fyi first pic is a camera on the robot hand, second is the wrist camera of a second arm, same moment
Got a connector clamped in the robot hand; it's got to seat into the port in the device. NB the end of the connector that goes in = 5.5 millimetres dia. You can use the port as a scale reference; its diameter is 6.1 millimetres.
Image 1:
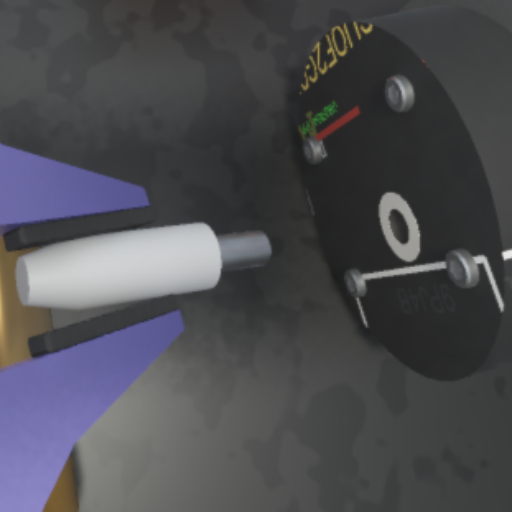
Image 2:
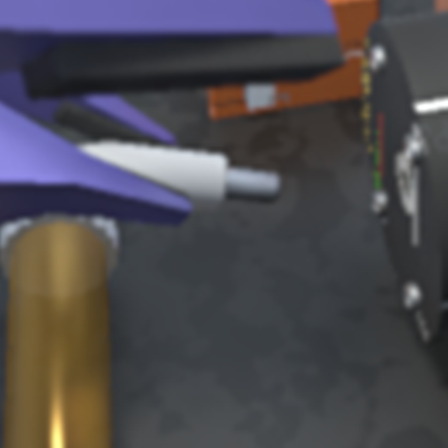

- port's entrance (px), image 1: (399, 226)
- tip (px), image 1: (264, 247)
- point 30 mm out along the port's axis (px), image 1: (229, 272)
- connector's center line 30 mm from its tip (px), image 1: (85, 272)
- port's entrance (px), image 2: (405, 183)
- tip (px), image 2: (277, 189)
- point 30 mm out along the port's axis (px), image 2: (248, 210)
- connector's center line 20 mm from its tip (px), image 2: (171, 177)
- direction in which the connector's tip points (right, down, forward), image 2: [0.95, 0.14, 0.28]
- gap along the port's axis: 24 mm
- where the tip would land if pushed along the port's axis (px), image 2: (402, 168)
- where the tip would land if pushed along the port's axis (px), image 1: (399, 211)
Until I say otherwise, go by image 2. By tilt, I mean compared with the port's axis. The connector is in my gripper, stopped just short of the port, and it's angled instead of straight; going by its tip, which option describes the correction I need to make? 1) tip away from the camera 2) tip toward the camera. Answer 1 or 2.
2
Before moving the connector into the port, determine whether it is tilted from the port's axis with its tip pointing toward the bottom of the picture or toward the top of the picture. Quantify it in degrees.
down, 16 deg
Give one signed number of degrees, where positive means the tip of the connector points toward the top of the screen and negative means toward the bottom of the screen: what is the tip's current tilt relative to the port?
-16
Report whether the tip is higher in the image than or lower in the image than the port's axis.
higher
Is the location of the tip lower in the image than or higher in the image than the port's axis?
higher
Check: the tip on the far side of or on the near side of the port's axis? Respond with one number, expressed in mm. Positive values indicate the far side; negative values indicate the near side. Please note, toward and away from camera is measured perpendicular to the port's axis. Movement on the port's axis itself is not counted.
0
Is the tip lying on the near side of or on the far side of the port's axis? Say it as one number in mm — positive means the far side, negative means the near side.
0
